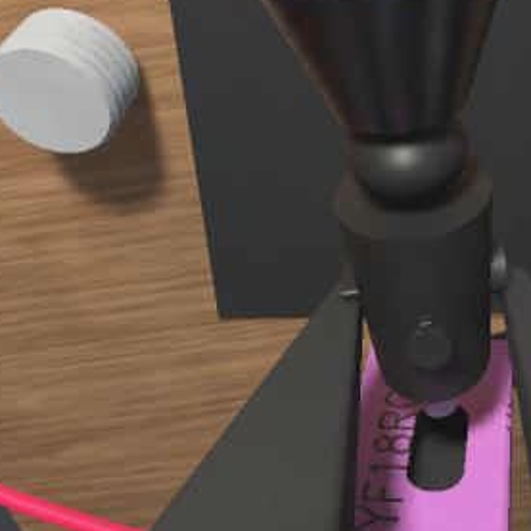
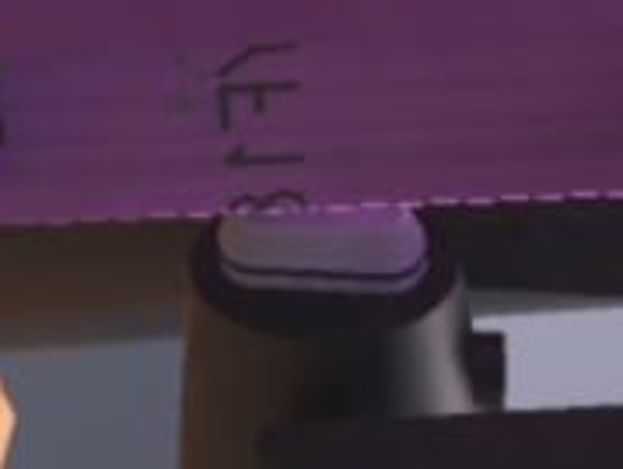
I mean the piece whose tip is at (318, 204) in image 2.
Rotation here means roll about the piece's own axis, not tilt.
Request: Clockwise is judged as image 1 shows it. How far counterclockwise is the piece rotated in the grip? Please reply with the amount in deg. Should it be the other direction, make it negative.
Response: 0
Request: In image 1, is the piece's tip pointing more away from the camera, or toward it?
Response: Away
